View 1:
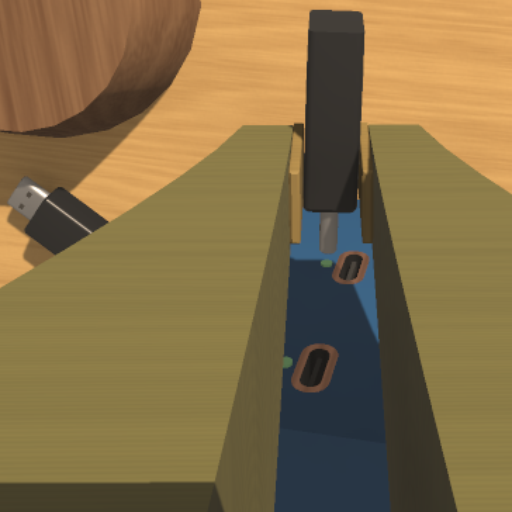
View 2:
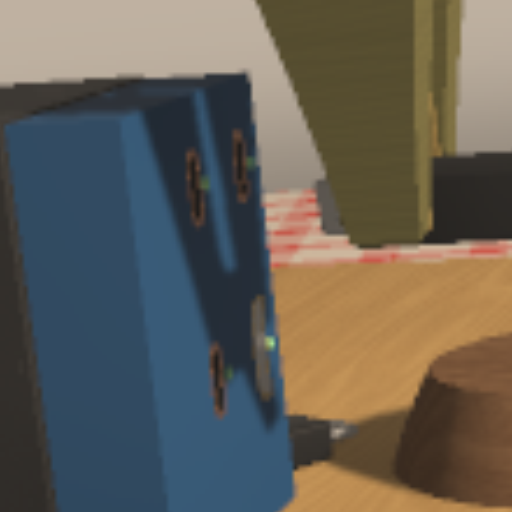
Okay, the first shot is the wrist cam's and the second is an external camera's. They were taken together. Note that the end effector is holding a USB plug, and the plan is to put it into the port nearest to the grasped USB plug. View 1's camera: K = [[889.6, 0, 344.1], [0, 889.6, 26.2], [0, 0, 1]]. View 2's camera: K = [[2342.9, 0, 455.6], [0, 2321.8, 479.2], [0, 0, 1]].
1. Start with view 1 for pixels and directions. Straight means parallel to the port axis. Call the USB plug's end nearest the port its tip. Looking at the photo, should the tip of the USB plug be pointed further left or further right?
It should be pointed further right.

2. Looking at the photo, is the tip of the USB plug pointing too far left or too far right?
It's pointing too far left.

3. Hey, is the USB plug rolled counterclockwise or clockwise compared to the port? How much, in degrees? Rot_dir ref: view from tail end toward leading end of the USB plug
counterclockwise, 12°

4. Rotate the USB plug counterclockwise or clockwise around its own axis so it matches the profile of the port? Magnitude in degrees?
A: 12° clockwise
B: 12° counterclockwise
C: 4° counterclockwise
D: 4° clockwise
A

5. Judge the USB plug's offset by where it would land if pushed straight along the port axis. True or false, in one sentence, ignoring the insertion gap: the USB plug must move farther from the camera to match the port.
False, it must not move farther from the camera.

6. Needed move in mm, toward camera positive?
3.3 mm
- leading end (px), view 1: (328, 239)
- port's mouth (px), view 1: (315, 367)
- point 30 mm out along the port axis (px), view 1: (316, 174)
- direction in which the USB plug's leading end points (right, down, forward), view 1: [-0.04, 0.96, 0.28]
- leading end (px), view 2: (320, 207)
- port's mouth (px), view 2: (195, 188)
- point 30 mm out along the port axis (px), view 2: (398, 177)
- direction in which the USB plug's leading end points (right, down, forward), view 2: [-0.96, 0.03, 0.27]
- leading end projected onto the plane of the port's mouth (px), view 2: (195, 214)
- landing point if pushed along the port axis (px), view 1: (327, 353)

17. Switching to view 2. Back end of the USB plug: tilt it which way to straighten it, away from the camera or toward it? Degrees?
Away from the camera, 2°

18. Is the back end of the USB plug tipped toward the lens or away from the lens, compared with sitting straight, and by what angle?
Toward the lens, 2°
